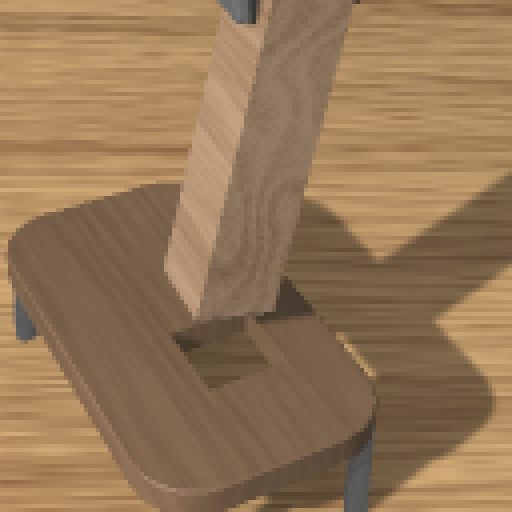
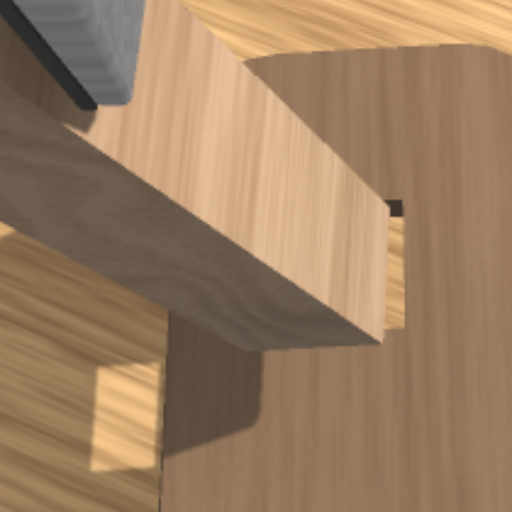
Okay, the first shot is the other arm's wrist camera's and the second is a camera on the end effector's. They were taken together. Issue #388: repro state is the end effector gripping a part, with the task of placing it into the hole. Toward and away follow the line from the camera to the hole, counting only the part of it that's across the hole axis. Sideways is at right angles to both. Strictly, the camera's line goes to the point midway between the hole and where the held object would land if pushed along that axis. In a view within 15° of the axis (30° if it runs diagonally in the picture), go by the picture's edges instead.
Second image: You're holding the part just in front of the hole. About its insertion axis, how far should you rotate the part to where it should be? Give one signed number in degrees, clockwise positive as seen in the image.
-4°
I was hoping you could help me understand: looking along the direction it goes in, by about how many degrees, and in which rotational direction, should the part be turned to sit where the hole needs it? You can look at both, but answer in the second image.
4° counterclockwise
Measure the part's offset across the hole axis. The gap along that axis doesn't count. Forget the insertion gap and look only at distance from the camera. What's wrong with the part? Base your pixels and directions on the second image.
Too close to the camera.
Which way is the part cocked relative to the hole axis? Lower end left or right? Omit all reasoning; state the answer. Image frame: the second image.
Right
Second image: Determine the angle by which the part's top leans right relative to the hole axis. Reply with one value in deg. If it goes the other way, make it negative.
-11
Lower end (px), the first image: [217, 293]
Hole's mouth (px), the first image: [228, 347]
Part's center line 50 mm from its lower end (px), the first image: [269, 80]
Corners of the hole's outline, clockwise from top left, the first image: [170, 334], [246, 308], [287, 361], [209, 390]
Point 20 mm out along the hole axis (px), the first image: [231, 271]
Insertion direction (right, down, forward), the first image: [-0.05, 0.87, 0.48]
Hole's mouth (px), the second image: [335, 266]
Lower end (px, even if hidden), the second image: [322, 280]
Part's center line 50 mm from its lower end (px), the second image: [98, 118]
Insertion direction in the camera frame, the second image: [0.00, 0.35, 0.94]
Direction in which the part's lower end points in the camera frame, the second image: [0.20, 0.33, 0.92]
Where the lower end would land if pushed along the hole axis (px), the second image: [337, 305]
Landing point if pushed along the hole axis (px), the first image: [215, 332]
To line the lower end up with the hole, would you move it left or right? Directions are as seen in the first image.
Right
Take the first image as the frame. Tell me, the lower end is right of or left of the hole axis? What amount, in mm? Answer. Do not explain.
Left, 3 mm
